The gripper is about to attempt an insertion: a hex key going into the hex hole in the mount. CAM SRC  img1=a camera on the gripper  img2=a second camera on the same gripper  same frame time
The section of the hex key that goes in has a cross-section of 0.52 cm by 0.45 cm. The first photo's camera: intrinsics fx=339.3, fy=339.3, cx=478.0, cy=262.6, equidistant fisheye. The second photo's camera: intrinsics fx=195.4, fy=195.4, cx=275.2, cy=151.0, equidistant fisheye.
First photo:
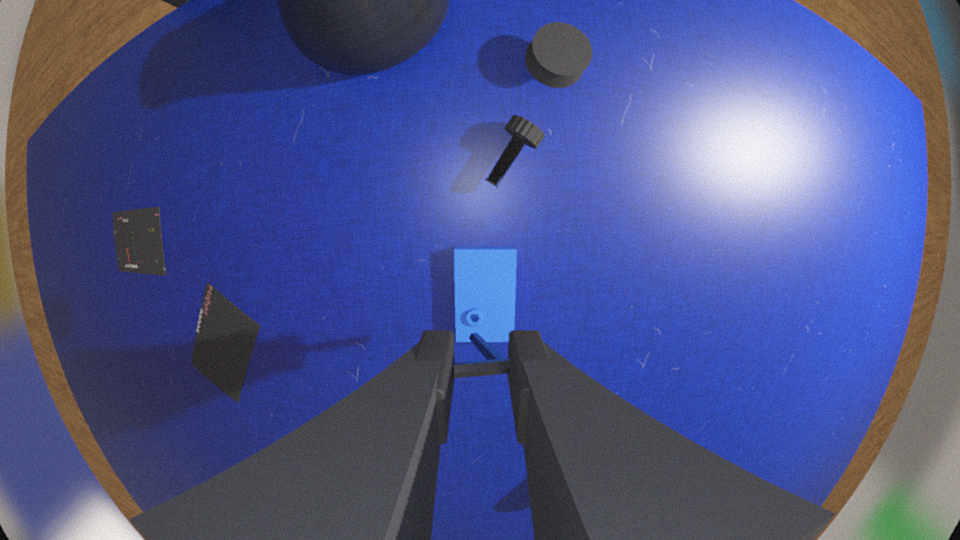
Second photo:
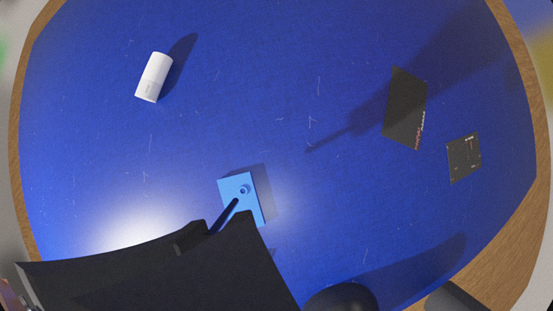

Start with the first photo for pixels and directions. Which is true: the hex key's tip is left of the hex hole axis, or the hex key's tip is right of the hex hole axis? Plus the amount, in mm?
0.2 mm right
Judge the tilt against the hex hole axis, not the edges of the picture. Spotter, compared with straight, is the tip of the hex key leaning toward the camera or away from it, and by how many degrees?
Away from the camera, 13°
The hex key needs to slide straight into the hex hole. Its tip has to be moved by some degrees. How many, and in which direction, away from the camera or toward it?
13 degrees, toward the camera.
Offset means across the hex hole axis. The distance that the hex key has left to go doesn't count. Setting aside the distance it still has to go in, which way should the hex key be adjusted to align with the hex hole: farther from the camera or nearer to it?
Farther
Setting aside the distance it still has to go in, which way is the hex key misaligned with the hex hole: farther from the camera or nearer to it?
Nearer
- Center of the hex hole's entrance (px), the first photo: (474, 318)
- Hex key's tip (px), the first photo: (474, 337)
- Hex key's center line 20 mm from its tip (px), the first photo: (484, 347)
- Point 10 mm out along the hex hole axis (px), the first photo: (474, 325)
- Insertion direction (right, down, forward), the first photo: [0.00, -0.22, 0.98]
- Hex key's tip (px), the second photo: (236, 200)
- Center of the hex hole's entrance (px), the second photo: (242, 191)
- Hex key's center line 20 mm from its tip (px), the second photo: (226, 213)
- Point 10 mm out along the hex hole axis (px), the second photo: (240, 193)
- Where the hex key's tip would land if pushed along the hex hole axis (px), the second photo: (243, 193)
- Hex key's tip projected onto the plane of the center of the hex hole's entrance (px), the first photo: (474, 315)
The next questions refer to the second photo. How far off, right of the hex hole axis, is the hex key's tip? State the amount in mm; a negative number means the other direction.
0.3
